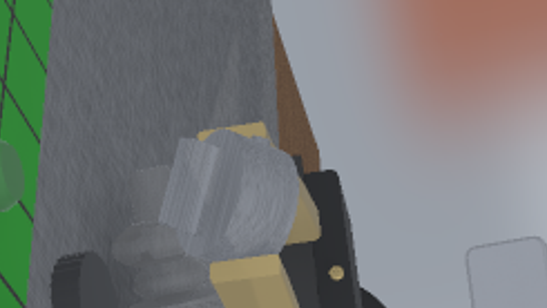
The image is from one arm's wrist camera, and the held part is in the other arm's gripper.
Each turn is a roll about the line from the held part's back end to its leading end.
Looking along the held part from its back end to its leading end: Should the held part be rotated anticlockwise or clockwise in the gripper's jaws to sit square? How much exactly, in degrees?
clockwise, 26°
